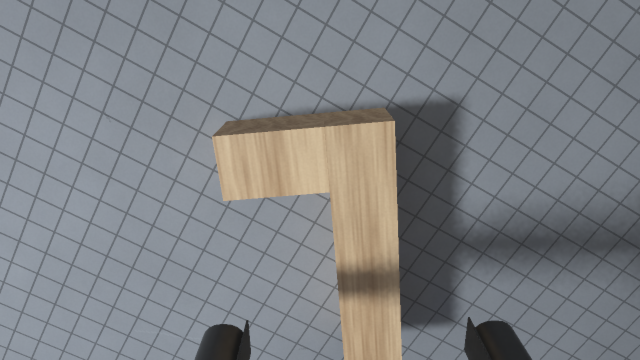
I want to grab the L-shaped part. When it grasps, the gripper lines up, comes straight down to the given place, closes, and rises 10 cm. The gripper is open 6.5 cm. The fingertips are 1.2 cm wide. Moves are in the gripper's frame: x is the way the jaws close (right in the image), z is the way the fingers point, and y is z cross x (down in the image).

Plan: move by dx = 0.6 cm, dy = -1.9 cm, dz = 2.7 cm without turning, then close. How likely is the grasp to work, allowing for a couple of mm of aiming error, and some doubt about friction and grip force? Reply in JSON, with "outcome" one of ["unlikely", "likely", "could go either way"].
{"outcome": "could go either way"}

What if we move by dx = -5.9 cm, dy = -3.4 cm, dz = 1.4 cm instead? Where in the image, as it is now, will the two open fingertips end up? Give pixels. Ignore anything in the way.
[55, 216] and [269, 213]
